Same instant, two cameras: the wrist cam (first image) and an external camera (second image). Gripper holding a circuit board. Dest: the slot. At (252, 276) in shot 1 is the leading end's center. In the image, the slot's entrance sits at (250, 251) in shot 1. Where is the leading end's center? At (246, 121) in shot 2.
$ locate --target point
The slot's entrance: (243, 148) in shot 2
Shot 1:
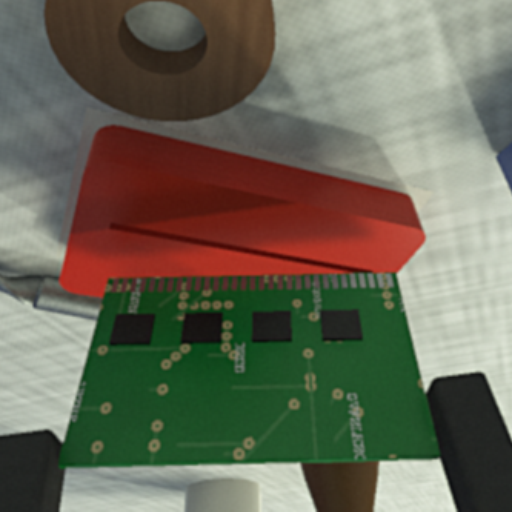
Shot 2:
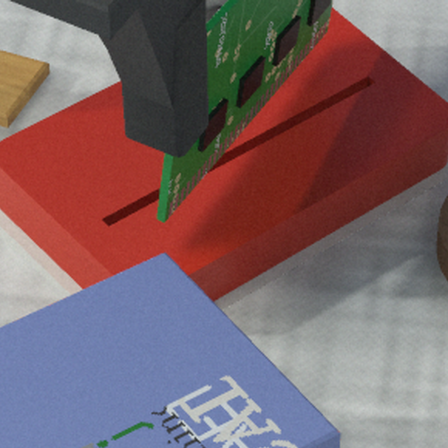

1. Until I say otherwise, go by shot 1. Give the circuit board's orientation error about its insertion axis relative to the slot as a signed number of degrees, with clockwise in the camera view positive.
-22°

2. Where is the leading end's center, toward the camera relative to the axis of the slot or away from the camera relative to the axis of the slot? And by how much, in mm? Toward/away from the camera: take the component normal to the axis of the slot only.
Toward, 0.1 mm

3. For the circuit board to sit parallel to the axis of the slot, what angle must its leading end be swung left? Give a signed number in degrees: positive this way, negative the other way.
3

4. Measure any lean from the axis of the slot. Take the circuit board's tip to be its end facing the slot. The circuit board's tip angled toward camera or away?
away
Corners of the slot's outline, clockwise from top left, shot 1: (113, 223), (371, 270), (367, 275), (111, 229)
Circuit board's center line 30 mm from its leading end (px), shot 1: (250, 415)
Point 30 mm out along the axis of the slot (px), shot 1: (257, 379)
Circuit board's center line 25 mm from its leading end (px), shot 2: (262, 15)
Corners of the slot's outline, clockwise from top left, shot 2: (103, 217), (365, 77), (373, 83), (111, 225)
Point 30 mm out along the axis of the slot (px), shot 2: (253, 26)
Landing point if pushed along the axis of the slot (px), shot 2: (244, 148)
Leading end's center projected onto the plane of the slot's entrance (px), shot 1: (251, 250)
